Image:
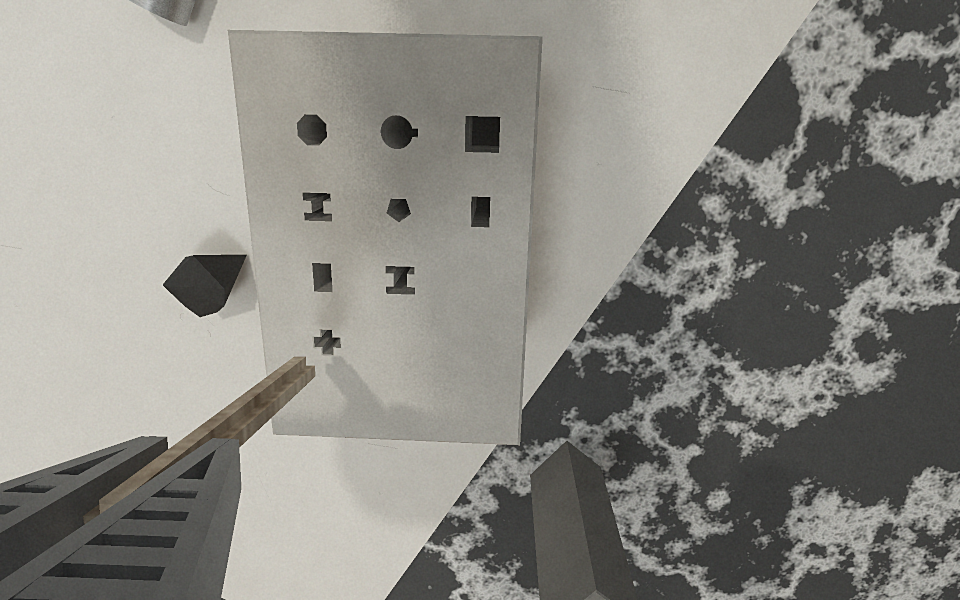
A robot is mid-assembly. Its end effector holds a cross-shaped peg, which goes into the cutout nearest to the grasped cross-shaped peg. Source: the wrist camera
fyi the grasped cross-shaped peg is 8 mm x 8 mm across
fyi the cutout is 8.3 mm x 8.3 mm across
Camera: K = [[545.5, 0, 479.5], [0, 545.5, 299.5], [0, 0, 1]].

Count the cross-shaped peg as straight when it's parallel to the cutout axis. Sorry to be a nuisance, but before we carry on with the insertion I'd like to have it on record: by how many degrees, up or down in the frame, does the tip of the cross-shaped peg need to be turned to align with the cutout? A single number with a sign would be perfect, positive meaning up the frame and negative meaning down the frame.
+9°
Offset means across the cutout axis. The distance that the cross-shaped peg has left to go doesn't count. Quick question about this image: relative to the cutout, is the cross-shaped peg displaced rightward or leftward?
It's displaced leftward.
